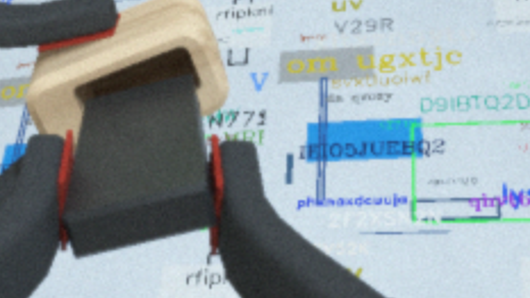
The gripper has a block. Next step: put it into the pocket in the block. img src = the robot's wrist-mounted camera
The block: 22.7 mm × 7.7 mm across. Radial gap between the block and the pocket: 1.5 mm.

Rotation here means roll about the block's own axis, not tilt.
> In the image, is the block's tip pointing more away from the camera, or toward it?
Away
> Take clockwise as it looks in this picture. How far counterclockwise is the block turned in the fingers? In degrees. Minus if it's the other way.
+17
